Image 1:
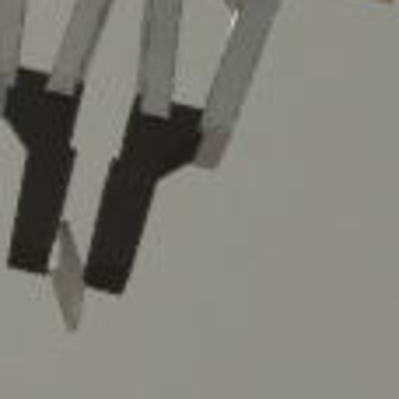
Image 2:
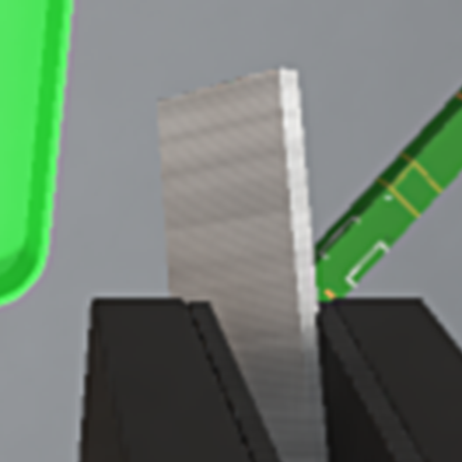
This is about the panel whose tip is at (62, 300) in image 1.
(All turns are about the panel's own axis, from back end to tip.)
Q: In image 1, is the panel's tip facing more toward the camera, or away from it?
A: Toward
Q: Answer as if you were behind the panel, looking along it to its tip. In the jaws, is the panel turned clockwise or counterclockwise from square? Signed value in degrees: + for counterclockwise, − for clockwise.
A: -31
